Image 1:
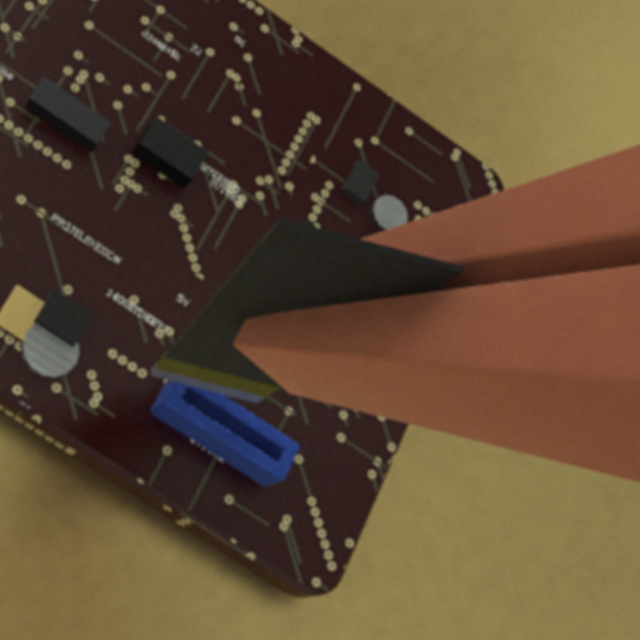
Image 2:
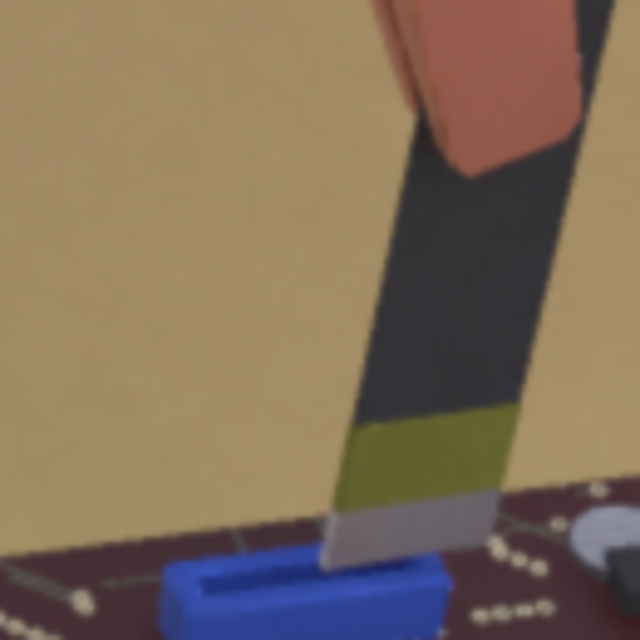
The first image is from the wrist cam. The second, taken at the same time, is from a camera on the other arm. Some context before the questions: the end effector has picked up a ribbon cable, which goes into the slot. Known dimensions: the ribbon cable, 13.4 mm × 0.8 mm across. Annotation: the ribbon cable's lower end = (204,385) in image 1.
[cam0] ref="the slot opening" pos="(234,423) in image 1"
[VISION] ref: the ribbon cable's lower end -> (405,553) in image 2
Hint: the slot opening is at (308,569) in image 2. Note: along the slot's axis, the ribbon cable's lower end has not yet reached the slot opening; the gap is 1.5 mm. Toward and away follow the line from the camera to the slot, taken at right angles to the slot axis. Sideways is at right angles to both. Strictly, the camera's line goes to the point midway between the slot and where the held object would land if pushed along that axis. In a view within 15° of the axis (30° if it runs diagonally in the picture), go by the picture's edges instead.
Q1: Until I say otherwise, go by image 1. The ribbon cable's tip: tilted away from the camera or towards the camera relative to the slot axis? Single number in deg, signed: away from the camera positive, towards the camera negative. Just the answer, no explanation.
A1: +14

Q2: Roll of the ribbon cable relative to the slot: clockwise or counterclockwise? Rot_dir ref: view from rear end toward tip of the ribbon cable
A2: Counterclockwise
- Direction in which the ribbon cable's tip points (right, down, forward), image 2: [-0.14, 0.84, 0.52]
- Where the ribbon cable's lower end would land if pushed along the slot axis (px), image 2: (402,570)
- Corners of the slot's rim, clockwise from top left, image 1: (189,385), (285,448), (279,461), (182,398)
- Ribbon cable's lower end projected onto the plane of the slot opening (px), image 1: (199,388)

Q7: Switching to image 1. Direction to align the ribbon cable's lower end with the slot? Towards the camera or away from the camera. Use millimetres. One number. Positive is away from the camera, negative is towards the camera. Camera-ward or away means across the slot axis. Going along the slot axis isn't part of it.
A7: +1.9

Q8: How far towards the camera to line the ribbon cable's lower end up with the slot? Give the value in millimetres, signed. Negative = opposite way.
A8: -1.9

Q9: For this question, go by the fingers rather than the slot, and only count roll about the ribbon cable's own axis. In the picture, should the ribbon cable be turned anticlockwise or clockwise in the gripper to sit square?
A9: clockwise
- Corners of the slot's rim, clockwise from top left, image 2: (196,574), (409,546), (419,564), (205,593)

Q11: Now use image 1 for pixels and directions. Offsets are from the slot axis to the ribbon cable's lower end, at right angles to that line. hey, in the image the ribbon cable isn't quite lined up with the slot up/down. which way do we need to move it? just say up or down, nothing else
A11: down

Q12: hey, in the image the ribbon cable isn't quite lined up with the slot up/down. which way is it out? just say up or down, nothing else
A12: up
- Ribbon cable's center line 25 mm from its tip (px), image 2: (486,191)
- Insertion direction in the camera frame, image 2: [-0.04, 0.71, 0.70]

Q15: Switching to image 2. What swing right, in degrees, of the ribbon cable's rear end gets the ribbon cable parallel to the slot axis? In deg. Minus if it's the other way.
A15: -3
